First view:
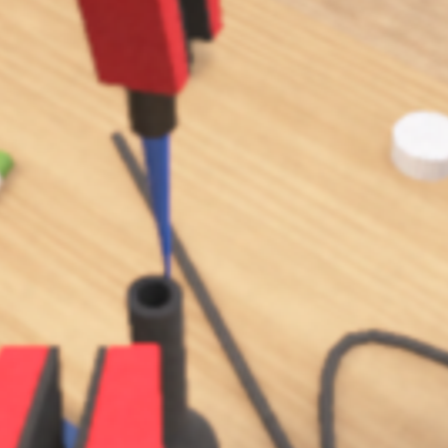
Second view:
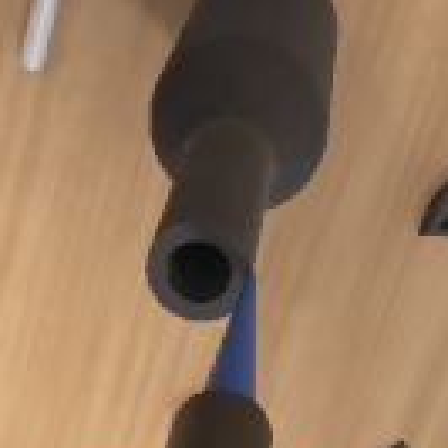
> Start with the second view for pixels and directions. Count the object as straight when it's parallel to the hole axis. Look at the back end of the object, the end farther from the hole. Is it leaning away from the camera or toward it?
Toward it

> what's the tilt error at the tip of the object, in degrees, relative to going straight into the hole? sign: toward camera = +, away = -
-2°

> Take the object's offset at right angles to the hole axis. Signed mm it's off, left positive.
-8 mm
